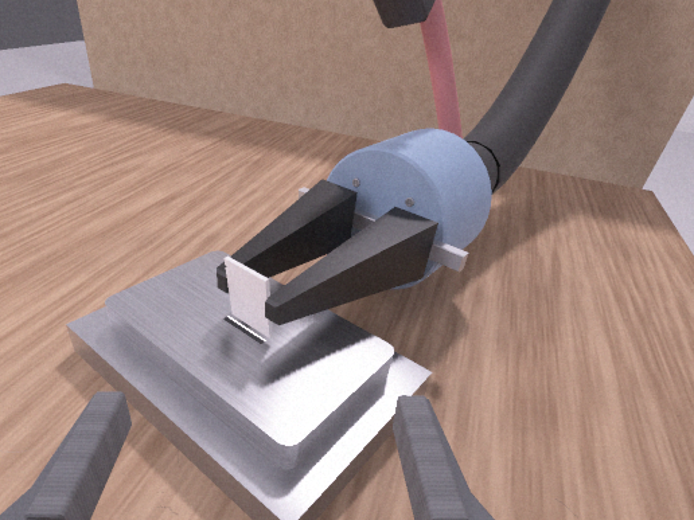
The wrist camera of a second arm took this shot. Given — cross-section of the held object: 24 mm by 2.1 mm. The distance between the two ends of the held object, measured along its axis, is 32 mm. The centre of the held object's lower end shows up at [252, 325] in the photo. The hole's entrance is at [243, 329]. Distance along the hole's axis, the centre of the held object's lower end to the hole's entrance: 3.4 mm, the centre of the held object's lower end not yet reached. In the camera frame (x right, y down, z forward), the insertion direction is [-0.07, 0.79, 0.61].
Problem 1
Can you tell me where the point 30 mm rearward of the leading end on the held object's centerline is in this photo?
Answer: [246, 272]

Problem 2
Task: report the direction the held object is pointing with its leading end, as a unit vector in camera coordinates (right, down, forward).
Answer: [0.01, 0.74, 0.67]

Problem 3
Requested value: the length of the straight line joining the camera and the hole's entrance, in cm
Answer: 20.6 cm

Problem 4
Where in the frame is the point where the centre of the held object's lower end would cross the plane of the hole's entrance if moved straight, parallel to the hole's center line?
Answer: [252, 331]

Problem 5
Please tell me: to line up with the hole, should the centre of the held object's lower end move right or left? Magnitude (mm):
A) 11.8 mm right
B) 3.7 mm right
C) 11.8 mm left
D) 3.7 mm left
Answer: D

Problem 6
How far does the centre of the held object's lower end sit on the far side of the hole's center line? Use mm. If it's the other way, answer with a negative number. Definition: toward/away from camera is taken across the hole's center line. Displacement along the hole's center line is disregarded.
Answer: -1.2

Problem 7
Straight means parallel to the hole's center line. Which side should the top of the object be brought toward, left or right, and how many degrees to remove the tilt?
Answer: Right, 5°

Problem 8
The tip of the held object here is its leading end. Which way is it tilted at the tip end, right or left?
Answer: right

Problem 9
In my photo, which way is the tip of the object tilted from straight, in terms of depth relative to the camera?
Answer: Away from the camera
